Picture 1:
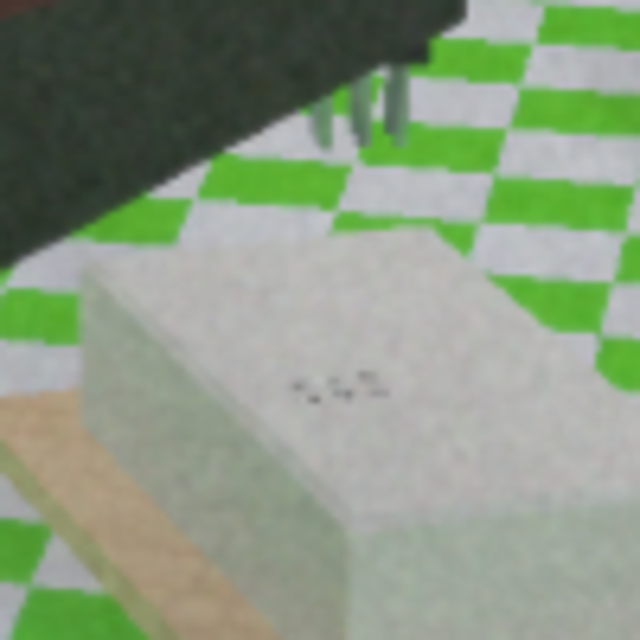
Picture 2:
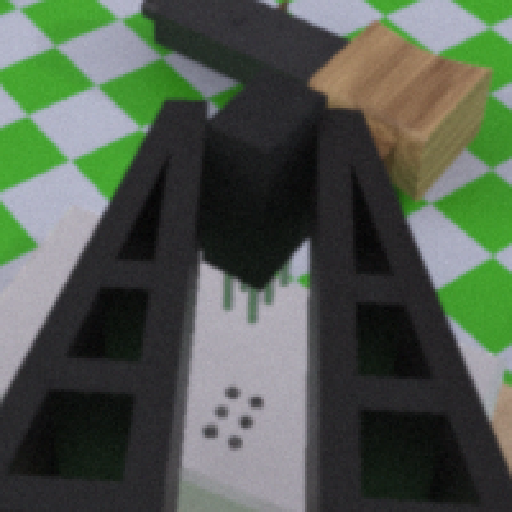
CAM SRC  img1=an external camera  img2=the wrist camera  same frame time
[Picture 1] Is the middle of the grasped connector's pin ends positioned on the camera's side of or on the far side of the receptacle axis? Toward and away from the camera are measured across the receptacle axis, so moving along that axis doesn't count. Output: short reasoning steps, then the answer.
Picture 1: lower end at x=358, y=139, receptacle at x=336, y=387
Picture 2: lower end at x=256, y=294, receptacle at x=233, y=416
Let g be the gap along the axis, d the offset away from picture 1's camera, and s the offset to the right in picture 1
s ≈ 1.5 mm
In picture 1 it looks 22.4 mm out along the axis: 0.93 g + 0.36 d = 22.4
In picture 2 it looks 2.0 mm across the axis (right is positive): -0.71 d + 0.7 s = 2.0
Solving: g = 24.6 mm, d = -1.3 mm
Answer: camera's side
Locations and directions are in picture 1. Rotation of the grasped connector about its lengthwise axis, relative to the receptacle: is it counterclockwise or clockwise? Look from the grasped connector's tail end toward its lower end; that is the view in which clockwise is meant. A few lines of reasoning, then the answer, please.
Across its lower end, its midline runs from x=316, y=141 to x=400, y=138
Matched to the receptacle, that would run from x=318, y=143 to x=398, y=135
So it's rolled about 10° clockwise
Answer: clockwise
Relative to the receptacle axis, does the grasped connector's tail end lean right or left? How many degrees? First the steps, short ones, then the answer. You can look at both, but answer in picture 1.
Lower end at x=358, y=139
10 mm back along its center line: x=361, y=35
If it were straight, that would be at x=361, y=35
The difference has a component of 0.0 px right
At about 10.9 px/mm, that's 0.0 / 10.9 = 0.0 mm
Its tail end leans asin(0.0 / 10) = 0° that way
Answer: 0 degrees
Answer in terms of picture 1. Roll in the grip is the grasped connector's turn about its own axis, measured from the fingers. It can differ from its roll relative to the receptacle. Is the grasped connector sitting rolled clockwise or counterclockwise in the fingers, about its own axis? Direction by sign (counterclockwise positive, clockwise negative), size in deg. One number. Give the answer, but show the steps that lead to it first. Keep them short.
Across its lower end, its midline runs from x=316, y=141 to x=400, y=138
Square in the fingers, that would run from x=327, y=148 to x=390, y=131
So it's rolled about 31° clockwise
Answer: -31
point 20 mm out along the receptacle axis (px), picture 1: x=341, y=180
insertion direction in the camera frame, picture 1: [-0.01, 0.99, 0.14]
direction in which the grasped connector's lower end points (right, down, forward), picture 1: [-0.01, 0.99, 0.14]
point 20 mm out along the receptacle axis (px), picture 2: x=238, y=318
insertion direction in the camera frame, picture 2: [-0.02, 0.75, 0.66]
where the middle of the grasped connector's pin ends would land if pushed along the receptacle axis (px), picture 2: x=249, y=416
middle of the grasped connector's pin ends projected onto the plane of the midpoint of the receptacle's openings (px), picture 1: x=352, y=393
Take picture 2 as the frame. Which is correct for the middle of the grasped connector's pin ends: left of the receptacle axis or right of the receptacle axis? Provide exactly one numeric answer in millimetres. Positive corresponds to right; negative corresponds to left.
2.0
